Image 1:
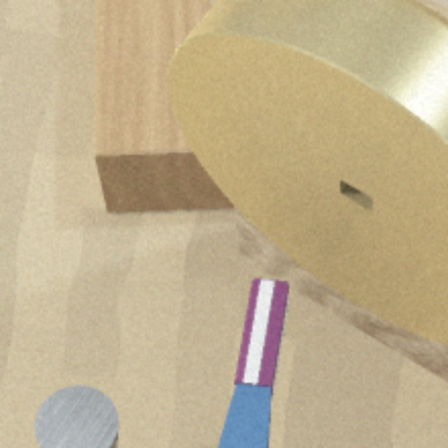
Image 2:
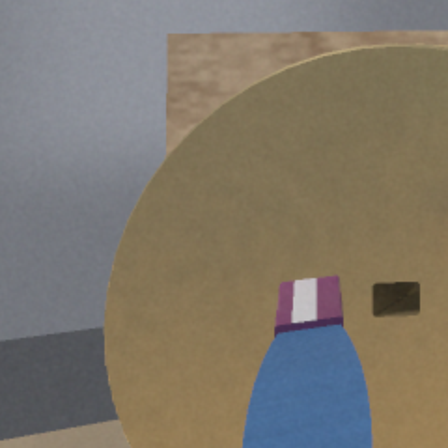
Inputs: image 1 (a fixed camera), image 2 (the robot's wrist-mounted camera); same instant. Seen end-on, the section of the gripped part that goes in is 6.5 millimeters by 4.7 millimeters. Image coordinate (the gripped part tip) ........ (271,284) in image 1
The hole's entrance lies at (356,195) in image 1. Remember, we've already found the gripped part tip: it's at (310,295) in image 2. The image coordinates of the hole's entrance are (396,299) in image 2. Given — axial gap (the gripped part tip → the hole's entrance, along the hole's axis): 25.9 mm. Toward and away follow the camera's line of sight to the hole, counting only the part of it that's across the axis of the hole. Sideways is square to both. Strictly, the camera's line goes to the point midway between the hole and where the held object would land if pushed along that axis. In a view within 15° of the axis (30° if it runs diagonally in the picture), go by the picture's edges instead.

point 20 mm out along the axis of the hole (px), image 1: (293,278)
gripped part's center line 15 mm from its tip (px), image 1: (258,364)
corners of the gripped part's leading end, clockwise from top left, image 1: (254,277), (287,281), (288,291), (256,287)
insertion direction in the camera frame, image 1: [0.56, -0.75, 0.36]
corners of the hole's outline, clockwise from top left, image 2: (372,283), (420,281), (419,315), (372,317)
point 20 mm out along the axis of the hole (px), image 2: (333,337)
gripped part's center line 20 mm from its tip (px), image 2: (309,343)
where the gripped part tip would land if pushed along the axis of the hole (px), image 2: (395,253)
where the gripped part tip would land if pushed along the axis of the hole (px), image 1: (355,175)
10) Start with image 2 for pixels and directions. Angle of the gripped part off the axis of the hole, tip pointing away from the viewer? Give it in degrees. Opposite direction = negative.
21.7
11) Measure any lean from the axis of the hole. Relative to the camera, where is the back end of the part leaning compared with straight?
Toward the camera
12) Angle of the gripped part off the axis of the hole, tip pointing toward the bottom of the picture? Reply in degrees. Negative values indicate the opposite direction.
-14.5
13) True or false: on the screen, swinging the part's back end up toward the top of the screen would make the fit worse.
False
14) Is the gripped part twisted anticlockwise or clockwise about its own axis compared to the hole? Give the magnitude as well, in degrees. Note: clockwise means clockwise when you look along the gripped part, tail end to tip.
0.1° clockwise
